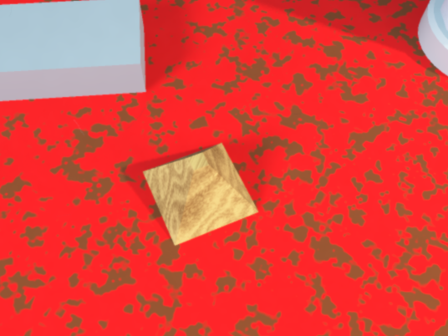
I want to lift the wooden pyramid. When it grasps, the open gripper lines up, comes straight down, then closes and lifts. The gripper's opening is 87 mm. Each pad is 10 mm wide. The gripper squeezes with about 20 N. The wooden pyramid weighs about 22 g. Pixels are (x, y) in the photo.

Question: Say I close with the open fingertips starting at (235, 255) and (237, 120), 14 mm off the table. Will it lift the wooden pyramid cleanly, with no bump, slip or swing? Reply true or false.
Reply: false
